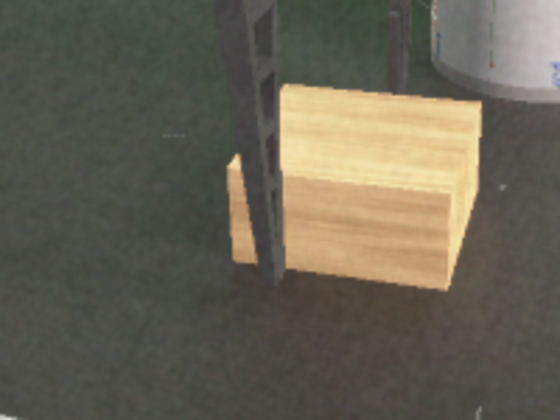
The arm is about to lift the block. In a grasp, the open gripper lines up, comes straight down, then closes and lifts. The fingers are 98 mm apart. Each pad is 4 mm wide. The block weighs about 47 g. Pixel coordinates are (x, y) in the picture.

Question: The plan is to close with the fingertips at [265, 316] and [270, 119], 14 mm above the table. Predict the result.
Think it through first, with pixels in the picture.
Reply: Way in: clear.
The fingers overlap it by 14 mm from their tips.
They meet a corner or a slope.
That's too steep for friction to hold.
Answer: It slips out as the fingers close.
